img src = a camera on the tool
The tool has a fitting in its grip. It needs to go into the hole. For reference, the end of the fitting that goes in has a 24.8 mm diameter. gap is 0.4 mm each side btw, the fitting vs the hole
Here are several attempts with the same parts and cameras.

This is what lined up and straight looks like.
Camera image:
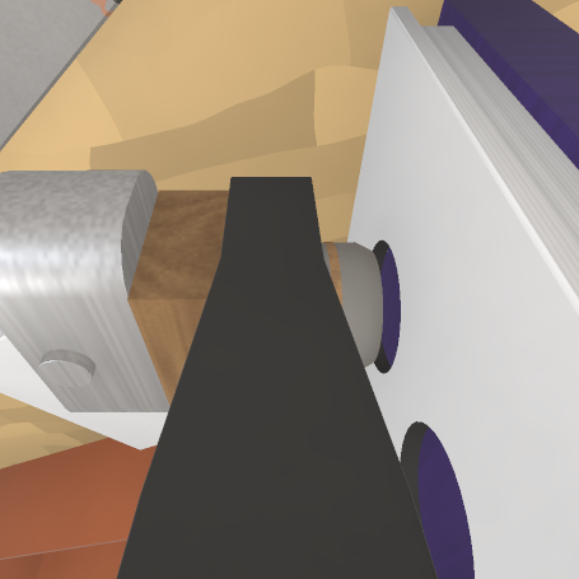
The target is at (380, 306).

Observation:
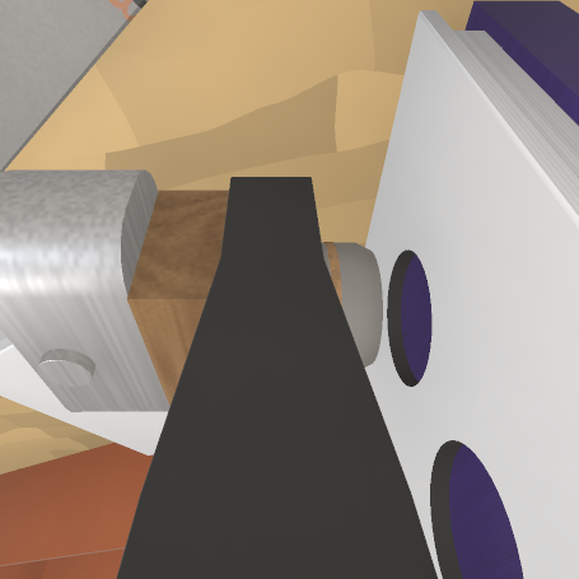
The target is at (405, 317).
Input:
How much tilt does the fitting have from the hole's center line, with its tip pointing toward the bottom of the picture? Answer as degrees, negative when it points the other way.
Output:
0
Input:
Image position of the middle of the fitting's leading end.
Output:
(367, 306)
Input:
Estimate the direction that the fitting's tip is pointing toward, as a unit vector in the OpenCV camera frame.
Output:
[1.00, 0.00, 0.00]
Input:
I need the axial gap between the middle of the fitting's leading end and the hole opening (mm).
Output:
6.8

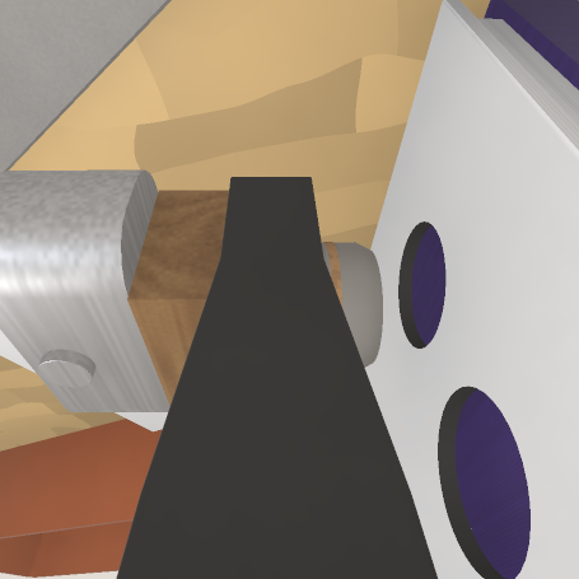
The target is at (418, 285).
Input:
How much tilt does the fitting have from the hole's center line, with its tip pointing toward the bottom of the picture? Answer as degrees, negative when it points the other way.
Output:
-2
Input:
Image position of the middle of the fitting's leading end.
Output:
(367, 306)
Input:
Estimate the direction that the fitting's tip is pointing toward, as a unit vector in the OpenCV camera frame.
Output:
[1.00, 0.00, 0.00]
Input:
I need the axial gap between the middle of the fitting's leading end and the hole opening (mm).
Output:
11.1

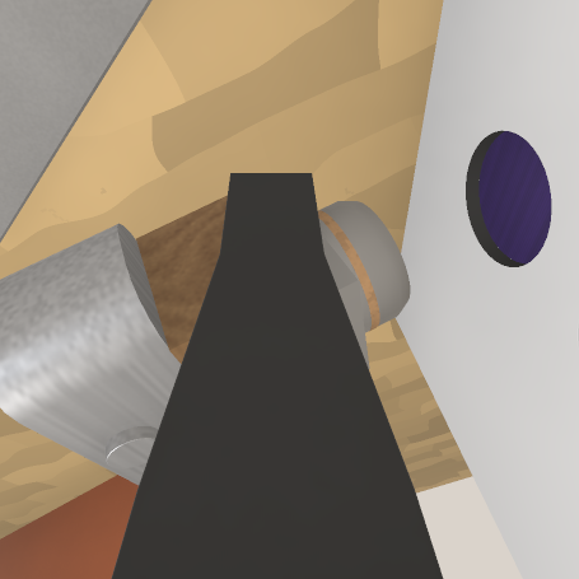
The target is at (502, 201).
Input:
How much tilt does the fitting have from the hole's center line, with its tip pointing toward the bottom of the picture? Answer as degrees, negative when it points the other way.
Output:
-14
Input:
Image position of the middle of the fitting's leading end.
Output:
(376, 253)
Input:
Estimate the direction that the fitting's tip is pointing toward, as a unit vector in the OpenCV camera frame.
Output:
[0.89, -0.44, 0.07]
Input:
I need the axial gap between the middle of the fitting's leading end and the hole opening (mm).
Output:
24.8

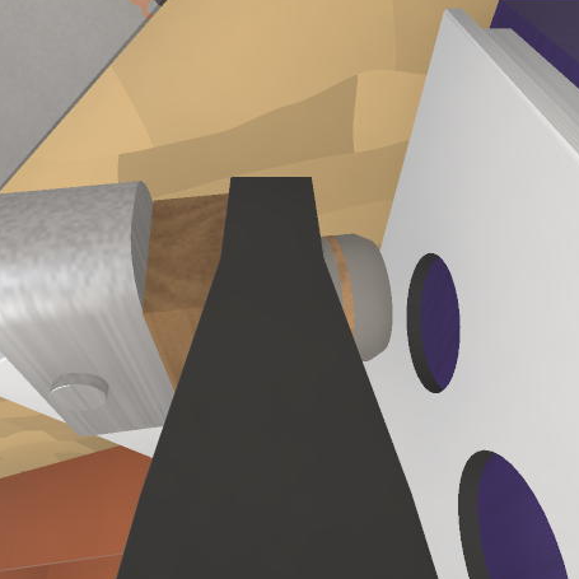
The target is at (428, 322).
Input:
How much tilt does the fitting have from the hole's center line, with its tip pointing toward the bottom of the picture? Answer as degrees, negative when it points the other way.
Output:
-6
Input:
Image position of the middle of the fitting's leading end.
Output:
(371, 295)
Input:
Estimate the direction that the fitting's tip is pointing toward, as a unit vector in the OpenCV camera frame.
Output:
[0.99, -0.11, 0.07]
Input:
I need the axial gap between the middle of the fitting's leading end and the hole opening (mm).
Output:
9.4

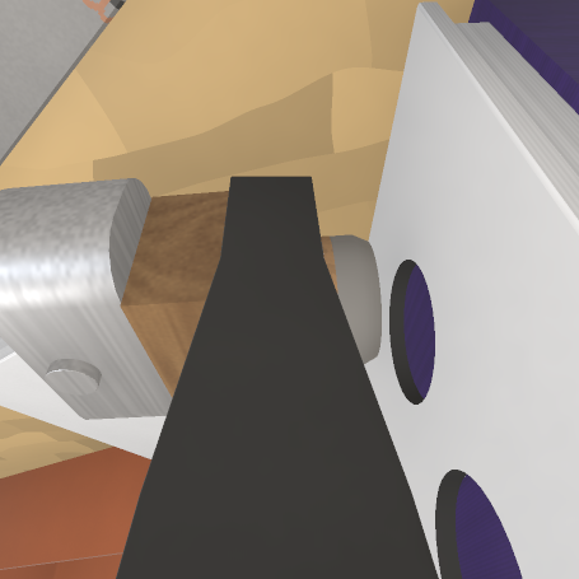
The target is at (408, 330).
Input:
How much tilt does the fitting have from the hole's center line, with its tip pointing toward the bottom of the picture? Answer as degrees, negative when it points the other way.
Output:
-2
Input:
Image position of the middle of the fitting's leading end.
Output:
(369, 299)
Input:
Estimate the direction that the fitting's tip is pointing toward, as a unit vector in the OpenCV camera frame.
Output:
[1.00, -0.06, -0.06]
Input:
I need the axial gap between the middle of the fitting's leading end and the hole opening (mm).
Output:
5.8

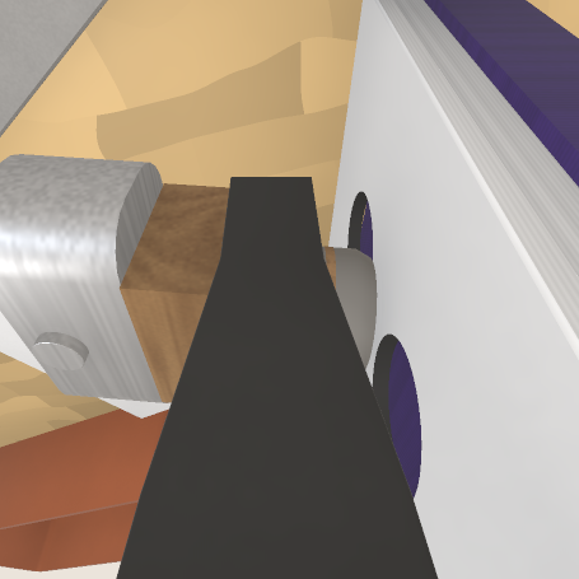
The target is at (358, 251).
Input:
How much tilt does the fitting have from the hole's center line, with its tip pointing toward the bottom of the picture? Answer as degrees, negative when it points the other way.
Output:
4
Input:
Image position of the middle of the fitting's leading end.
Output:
(363, 314)
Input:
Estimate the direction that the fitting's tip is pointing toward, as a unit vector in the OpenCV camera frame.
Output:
[1.00, 0.07, -0.04]
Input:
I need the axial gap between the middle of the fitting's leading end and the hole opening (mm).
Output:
1.1
